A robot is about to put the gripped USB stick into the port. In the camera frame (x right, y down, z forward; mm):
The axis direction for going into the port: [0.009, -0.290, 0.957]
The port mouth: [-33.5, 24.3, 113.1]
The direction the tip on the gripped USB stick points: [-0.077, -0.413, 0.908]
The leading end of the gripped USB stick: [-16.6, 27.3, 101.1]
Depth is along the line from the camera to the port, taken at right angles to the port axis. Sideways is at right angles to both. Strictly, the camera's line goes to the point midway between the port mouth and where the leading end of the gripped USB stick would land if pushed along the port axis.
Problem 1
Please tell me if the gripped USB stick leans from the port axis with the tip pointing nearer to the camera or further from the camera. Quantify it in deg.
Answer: Nearer, 5°
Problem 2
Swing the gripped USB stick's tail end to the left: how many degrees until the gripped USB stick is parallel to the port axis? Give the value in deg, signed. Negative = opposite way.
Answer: 8
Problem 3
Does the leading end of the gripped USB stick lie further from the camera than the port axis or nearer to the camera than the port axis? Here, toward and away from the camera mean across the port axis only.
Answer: Nearer
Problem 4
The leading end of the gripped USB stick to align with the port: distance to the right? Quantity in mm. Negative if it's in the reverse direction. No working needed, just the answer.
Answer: -15.2
